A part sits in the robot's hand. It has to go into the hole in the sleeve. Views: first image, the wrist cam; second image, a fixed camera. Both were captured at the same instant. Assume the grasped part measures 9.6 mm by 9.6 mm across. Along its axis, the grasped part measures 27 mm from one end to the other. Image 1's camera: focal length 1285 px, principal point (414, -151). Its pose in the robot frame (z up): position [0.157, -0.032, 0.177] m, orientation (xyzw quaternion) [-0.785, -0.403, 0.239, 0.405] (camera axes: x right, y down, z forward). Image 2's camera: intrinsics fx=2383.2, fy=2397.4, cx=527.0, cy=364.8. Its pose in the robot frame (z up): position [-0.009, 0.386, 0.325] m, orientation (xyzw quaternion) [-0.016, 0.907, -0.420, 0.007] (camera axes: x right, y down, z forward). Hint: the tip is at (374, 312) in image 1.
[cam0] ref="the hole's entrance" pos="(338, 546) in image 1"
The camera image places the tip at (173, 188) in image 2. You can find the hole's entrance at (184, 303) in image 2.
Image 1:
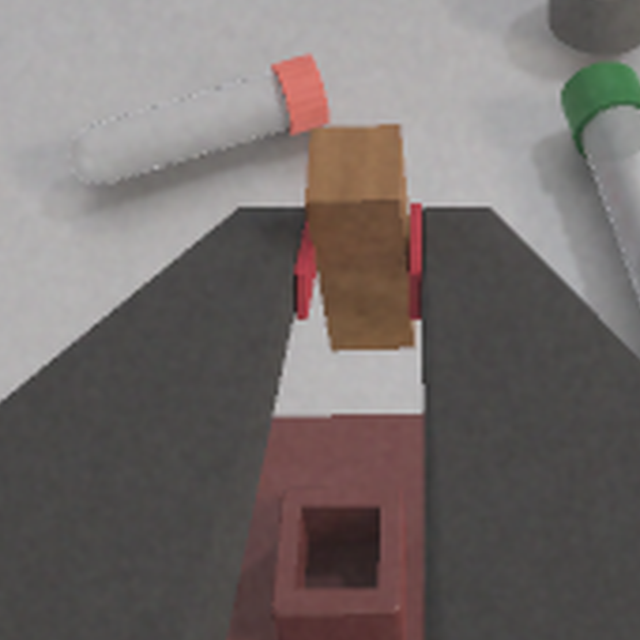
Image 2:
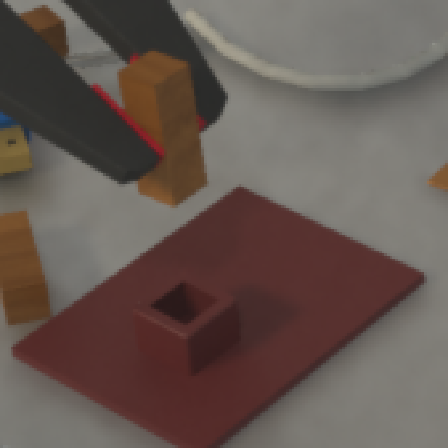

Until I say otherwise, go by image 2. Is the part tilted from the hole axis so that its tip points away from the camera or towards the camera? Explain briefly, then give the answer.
If it were straight, the part would be seen about 54° from end-on
It's seen about 57° from end-on
Its upper end leans 57 - 54 = 3° away from the camera, so its tip points towards the camera
Answer: towards

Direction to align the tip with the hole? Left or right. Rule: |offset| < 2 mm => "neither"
neither

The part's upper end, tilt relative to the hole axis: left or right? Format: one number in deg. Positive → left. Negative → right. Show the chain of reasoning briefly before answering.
Tip at (173, 188)
20 mm back along its center line: (158, 100)
If it were straight, that would be at (163, 102)
The difference has a component of 4.3 px left
At about 5.32 px/mm, that's 4.3 / 5.32 = 0.8 mm
Its upper end leans asin(0.8 / 20) = 2° that way, so its tip points right
Answer: 2

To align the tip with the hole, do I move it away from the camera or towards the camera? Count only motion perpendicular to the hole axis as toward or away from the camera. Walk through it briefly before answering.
Image 2: tip at (173, 188), hole at (184, 303)
Image 1: tip at (374, 312), hole at (338, 546)
Let g be the gap along the axis, d the offset away from image 2's camera, and s the offset to the right in image 2
s ≈ 0.4 mm
In image 2 it looks 22.2 mm out along the axis: 0.78 g + 0.62 d = 22.2
In image 1 it looks 22.7 mm out along the axis: 0.47 g - 0.5 d + 0.72 s = 22.7
Solving: g = 36.7 mm, d = -10.3 mm
Answer: away
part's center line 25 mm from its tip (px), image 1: (355, 175)
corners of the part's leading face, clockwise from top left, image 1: (334, 277), (415, 274), (415, 348), (330, 351)
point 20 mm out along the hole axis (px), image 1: (324, 457)
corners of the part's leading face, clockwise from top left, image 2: (138, 193), (172, 170), (207, 184), (174, 207)
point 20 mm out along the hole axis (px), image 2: (175, 225)
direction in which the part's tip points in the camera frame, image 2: [0.05, 0.79, 0.61]
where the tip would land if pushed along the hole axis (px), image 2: (190, 333)
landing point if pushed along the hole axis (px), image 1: (392, 485)
